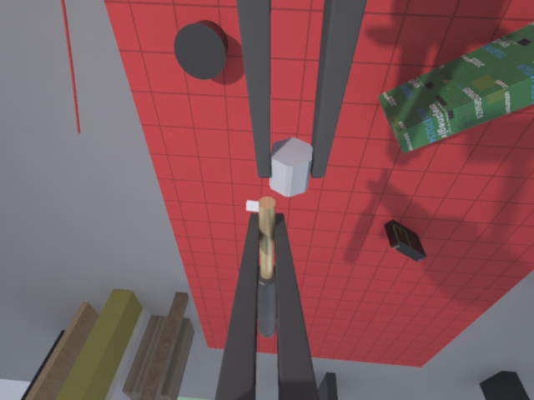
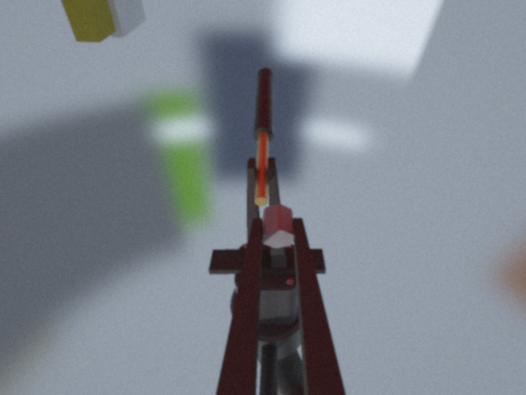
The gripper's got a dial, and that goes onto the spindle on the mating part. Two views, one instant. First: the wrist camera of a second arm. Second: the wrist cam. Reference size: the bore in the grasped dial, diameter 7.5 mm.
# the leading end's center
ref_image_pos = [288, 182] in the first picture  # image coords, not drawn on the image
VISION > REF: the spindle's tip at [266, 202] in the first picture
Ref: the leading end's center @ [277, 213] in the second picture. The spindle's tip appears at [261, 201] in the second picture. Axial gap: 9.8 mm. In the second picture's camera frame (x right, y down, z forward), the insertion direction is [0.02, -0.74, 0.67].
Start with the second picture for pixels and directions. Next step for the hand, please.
Shift the dial 9 mm left and 2 mm away from the camera. Then slide it straight on.
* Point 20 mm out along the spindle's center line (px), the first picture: [266, 166]
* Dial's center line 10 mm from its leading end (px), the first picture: [290, 163]
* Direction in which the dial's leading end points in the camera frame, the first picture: [0.00, 0.66, 0.76]
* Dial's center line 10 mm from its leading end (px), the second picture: [277, 229]
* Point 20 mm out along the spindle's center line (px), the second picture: [260, 232]
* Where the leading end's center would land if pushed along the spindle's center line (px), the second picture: [277, 198]
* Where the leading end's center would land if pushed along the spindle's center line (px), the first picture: [287, 199]
